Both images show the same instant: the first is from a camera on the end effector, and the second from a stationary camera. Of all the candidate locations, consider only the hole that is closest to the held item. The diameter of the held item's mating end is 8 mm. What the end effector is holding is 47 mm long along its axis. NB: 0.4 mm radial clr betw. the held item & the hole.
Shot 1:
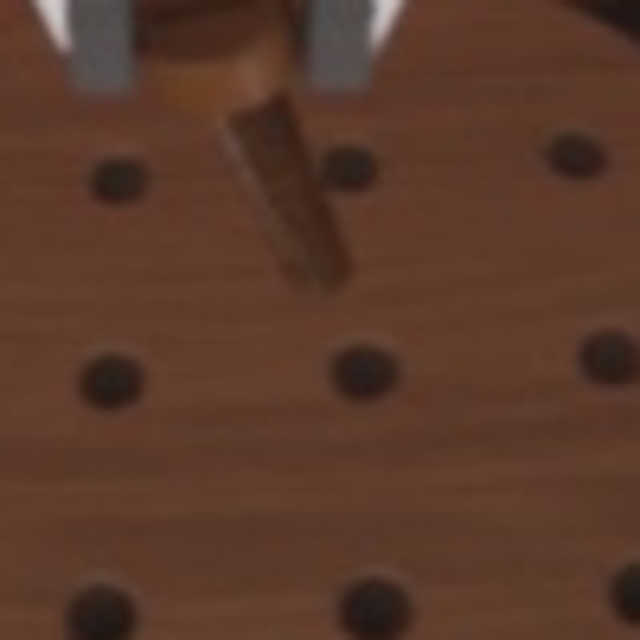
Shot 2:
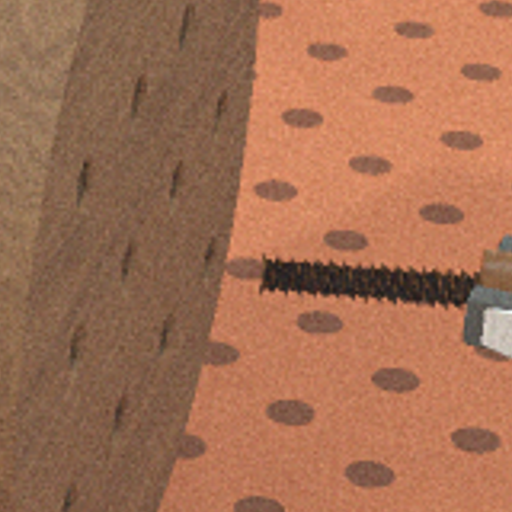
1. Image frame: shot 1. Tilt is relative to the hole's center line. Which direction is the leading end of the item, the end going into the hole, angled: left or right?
right

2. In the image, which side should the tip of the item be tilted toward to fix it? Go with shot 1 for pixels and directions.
Left

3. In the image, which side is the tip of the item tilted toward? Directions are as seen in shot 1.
Right

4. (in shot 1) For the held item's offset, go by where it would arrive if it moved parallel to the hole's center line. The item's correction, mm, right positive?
5.4 mm
